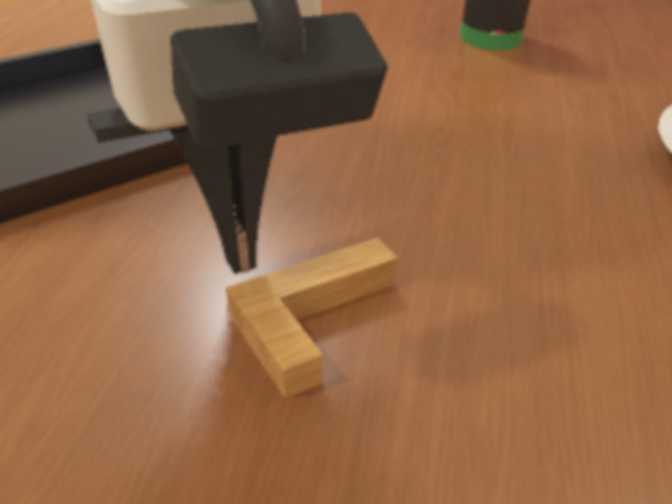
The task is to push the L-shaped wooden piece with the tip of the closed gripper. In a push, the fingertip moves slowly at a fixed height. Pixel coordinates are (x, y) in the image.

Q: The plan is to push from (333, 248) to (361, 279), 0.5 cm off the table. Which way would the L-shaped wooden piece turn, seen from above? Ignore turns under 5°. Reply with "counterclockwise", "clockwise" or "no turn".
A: clockwise
